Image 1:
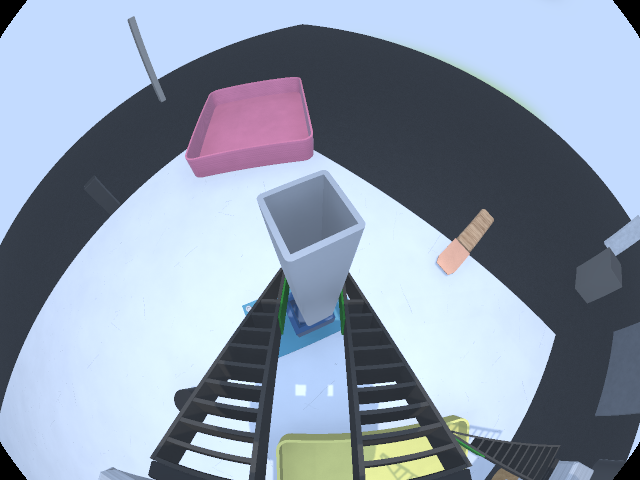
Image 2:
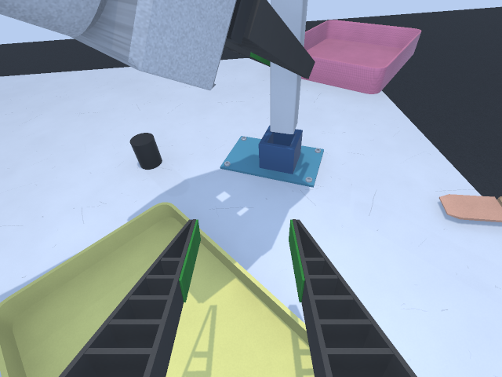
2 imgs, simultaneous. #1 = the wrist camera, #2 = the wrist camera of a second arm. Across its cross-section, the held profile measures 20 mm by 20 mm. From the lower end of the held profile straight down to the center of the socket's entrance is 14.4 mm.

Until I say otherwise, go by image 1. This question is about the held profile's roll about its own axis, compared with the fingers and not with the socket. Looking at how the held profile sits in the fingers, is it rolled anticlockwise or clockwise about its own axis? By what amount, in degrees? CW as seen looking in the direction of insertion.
anticlockwise, 27°
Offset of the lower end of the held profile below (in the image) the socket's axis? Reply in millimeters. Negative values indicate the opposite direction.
3.6
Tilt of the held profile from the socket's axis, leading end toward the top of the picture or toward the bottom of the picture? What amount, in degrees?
0°
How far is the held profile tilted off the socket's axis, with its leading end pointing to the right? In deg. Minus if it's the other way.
-1
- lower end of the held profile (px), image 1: [314, 308]
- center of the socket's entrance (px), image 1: [307, 307]
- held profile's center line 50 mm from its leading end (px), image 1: [313, 290]
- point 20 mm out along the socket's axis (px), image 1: [305, 301]
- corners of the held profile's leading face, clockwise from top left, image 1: [295, 302], [320, 290], [333, 314], [308, 326]
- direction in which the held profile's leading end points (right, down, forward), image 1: [-0.01, 0.46, 0.89]
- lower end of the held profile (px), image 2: [284, 126]
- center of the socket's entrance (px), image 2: [281, 136]
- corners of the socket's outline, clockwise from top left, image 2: [273, 128], [295, 132], [289, 144], [266, 141]
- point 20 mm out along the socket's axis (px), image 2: [281, 116]
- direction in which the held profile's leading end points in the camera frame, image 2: [0.05, 0.71, 0.71]
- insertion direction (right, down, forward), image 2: [0.05, 0.72, 0.70]
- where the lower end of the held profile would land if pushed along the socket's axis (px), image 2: [283, 140]
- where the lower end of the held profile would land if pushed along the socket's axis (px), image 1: [314, 311]
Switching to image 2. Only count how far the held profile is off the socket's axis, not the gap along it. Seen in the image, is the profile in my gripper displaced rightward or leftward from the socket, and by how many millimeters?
Rightward, 2.3 mm
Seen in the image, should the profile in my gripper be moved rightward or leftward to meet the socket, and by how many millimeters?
Leftward, 2.3 mm
